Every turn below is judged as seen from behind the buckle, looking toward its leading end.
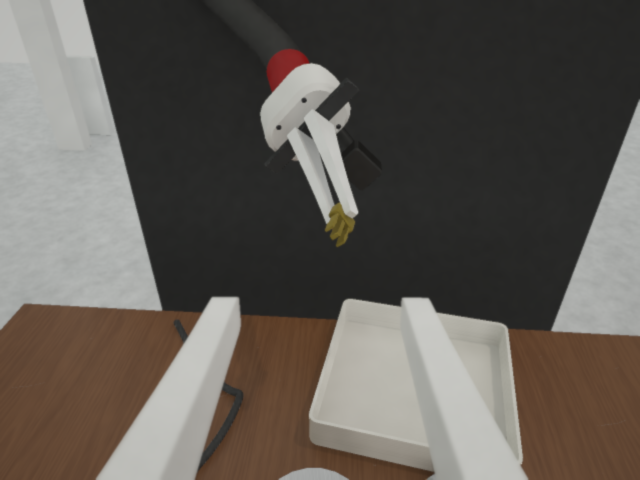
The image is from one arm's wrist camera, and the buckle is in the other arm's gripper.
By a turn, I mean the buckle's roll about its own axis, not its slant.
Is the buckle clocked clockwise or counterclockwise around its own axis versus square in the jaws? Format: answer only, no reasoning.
Counterclockwise
